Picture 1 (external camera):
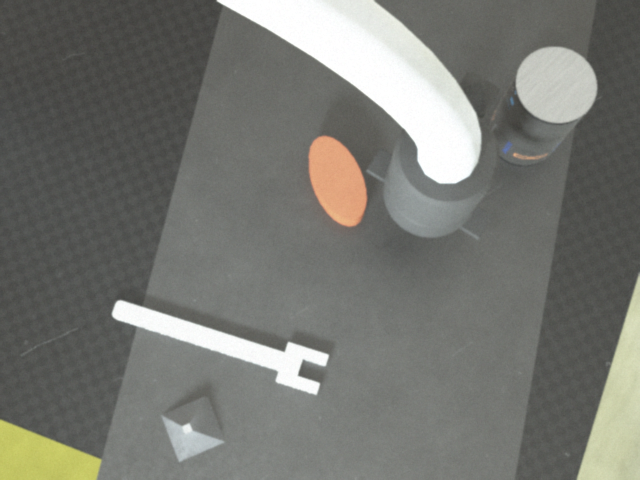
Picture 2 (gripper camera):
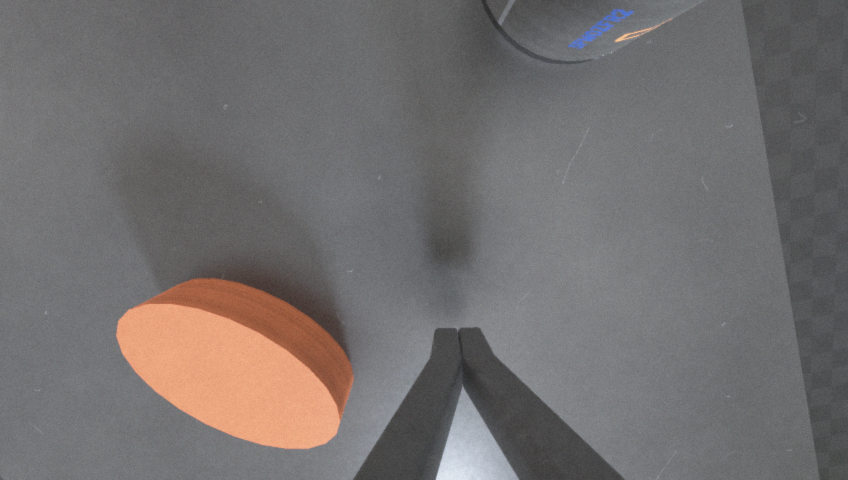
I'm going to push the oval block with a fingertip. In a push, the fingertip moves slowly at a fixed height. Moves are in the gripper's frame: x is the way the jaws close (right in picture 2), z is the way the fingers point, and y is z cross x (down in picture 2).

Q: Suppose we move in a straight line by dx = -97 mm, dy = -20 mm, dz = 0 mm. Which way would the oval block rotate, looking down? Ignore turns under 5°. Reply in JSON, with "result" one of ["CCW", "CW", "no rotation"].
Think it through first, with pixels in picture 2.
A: The push goes from (457, 344) to (189, 301).
In picture 2, it goes mostly left.
The center of mass is at (249, 359). Projected to the push's height, it's at (244, 365).
The push's line passes above the center of mass.
Pushing left, above the center of mass, turns it counterclockwise.
Answer: {"result": "CCW"}

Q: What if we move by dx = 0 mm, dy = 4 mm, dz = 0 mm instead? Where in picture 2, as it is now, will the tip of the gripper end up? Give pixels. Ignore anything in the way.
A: (458, 353)

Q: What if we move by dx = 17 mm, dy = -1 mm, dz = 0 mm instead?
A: (505, 340)

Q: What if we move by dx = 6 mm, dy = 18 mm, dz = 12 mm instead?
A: (469, 367)
